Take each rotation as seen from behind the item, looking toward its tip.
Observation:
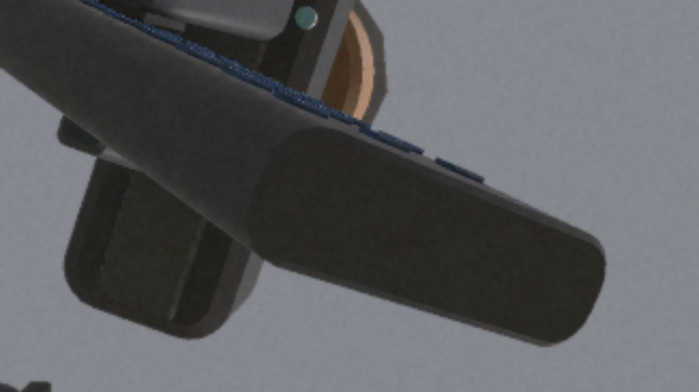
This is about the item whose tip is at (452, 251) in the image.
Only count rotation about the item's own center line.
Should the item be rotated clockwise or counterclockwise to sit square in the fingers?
clockwise
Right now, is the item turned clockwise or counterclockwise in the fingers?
counterclockwise
